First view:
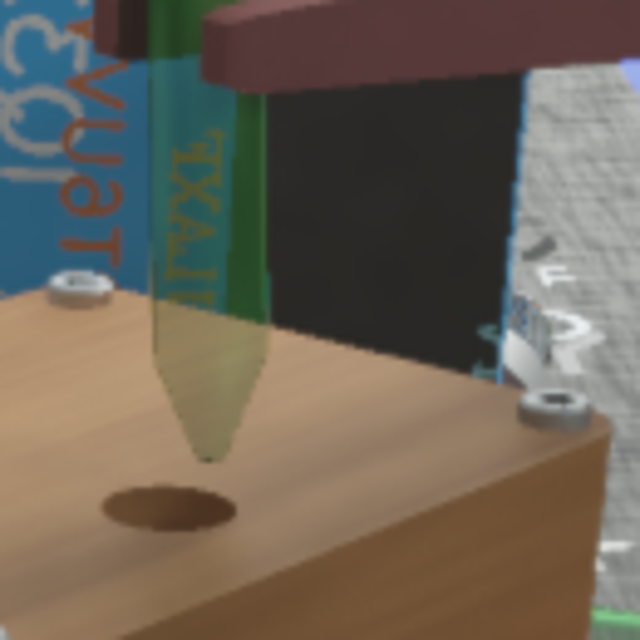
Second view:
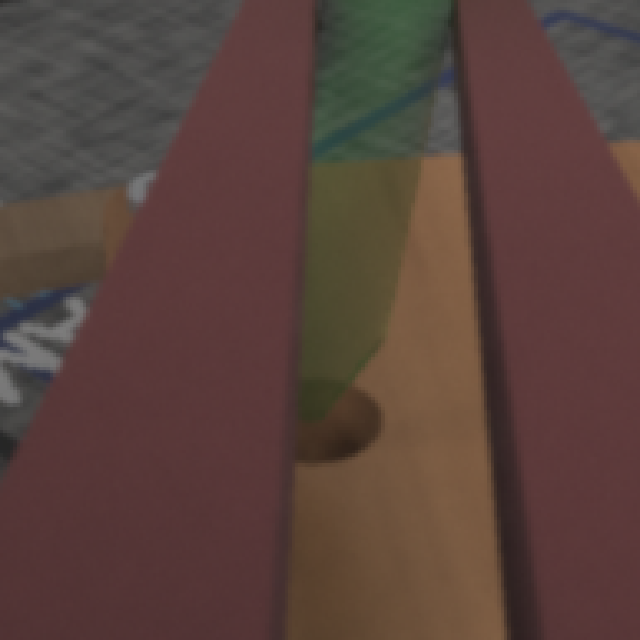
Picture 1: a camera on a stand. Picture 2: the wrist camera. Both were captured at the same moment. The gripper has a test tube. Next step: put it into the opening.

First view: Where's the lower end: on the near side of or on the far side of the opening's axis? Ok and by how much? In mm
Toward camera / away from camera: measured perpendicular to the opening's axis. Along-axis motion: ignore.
2.6 mm to the far side

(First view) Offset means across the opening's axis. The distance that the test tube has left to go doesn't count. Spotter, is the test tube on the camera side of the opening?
No

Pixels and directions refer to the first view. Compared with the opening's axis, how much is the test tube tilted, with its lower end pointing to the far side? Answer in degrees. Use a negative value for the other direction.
-10

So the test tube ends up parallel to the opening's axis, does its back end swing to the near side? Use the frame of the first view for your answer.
yes

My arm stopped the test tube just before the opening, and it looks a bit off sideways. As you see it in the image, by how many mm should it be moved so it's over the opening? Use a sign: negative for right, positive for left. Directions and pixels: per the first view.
+3.2 mm

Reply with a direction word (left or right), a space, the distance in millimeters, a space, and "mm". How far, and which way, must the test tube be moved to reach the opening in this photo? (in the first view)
left 3.2 mm
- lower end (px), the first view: [210, 459]
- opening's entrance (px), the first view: [168, 508]
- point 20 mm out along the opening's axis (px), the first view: [180, 266]
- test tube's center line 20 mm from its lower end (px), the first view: [208, 208]
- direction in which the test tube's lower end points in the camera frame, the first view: [0.05, 0.95, 0.29]
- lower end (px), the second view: [307, 412]
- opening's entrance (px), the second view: [312, 419]
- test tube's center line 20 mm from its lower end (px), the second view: [352, 186]
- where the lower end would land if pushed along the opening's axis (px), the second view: [308, 452]
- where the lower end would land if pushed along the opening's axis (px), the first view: [208, 499]

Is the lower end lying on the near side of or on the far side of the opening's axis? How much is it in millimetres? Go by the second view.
4.1 mm to the near side

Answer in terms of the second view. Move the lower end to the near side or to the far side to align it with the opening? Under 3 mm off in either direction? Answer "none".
far side
